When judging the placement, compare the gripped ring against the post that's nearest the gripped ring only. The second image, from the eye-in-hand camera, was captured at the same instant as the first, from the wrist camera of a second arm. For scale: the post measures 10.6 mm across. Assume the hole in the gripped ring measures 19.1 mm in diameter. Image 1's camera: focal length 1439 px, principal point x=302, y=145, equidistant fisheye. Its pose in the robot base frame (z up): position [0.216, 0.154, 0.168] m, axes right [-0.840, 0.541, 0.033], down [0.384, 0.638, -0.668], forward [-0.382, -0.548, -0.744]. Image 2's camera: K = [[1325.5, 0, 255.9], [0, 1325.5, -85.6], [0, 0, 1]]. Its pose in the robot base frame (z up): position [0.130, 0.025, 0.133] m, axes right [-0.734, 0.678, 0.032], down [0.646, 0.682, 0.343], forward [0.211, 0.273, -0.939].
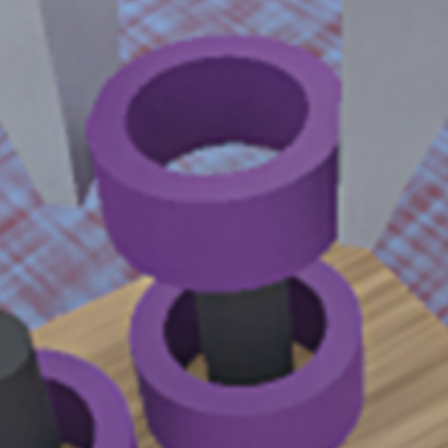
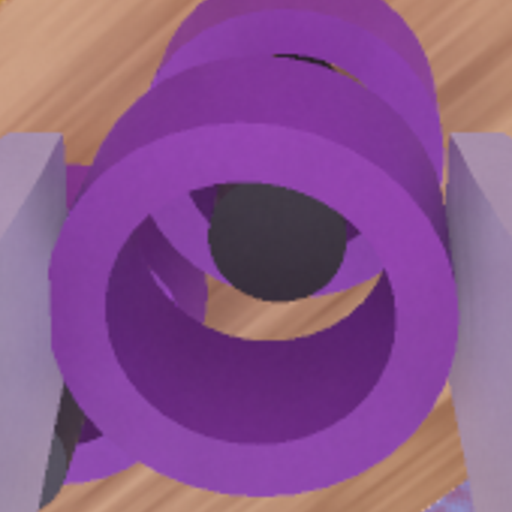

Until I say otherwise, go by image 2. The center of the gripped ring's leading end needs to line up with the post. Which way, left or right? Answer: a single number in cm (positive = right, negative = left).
0.12

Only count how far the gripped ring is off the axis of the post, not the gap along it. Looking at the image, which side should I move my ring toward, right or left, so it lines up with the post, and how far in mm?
Right, 1.2 mm

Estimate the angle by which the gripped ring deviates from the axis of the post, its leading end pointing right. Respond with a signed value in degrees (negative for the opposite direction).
0

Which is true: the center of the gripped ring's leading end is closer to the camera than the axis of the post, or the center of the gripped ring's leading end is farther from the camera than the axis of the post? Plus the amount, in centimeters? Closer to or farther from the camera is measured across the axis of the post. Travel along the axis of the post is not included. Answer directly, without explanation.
0.18 cm closer

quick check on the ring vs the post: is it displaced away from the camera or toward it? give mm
toward the camera, 1.8 mm
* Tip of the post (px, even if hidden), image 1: x=233, y=228
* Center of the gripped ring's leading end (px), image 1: x=227, y=202
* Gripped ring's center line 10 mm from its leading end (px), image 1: x=219, y=132
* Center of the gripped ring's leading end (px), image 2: x=263, y=226
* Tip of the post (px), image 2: x=277, y=239
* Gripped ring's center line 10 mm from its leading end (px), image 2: x=252, y=295
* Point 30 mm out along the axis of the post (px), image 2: x=242, y=497
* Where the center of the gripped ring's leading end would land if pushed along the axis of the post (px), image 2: x=265, y=215
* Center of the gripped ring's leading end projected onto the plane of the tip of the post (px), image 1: x=229, y=215

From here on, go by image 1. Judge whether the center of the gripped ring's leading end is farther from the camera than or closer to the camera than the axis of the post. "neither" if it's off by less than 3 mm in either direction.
neither

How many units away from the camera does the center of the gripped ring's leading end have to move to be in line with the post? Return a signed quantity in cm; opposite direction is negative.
-0.22
